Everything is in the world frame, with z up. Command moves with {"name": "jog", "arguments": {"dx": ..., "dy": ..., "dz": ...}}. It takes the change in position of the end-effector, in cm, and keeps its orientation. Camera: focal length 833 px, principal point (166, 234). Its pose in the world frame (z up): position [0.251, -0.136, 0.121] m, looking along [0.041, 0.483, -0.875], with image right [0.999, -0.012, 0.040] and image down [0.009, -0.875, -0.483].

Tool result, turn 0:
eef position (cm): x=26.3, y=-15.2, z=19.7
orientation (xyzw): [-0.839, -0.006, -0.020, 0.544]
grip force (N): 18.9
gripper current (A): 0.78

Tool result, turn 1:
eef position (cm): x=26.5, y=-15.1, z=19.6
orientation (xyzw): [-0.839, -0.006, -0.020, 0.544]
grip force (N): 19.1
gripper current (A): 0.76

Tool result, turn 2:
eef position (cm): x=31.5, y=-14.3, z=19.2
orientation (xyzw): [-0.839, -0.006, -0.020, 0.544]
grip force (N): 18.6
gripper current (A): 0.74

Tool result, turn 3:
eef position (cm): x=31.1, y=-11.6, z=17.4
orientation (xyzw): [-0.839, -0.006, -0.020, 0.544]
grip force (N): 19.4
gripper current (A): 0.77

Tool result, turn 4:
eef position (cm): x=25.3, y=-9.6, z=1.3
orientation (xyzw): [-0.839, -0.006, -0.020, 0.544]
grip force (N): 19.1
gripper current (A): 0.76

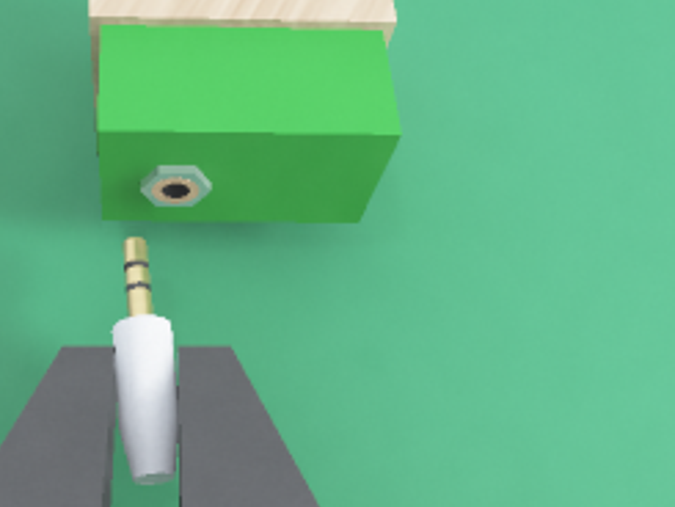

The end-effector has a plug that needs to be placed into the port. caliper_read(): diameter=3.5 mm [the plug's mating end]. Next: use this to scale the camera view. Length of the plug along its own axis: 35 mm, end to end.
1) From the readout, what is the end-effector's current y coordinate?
-9.6
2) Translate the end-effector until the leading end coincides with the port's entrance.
{"name": "jog", "arguments": {"dx": 0.6, "dy": 0.5, "dz": 0.6}}
